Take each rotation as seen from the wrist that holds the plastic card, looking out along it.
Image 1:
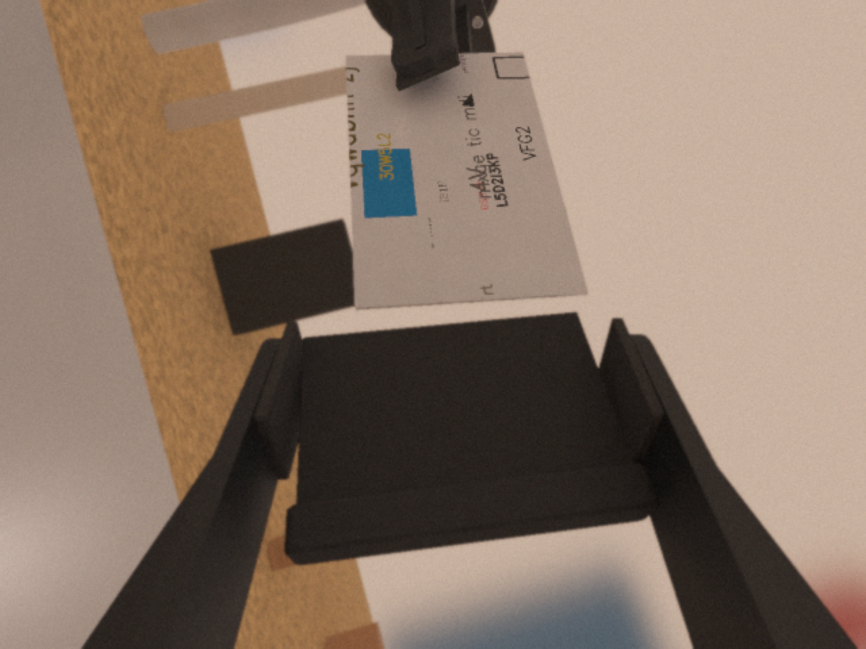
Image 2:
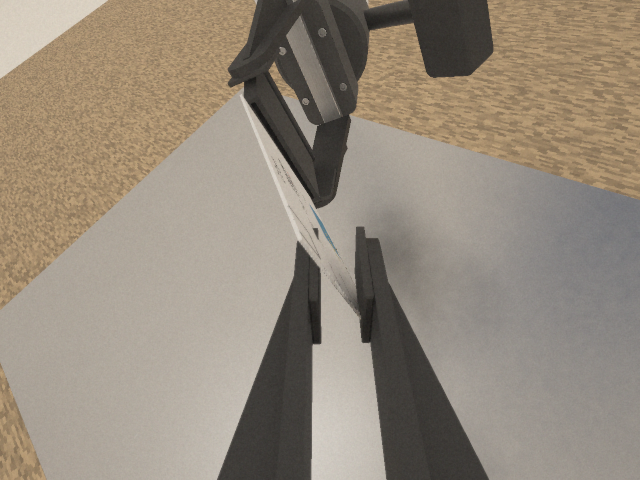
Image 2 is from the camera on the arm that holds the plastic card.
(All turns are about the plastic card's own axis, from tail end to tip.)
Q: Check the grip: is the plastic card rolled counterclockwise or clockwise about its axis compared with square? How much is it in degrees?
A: Counterclockwise, 24.5°
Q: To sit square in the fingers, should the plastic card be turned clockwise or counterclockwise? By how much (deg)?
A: Clockwise, 24.5°
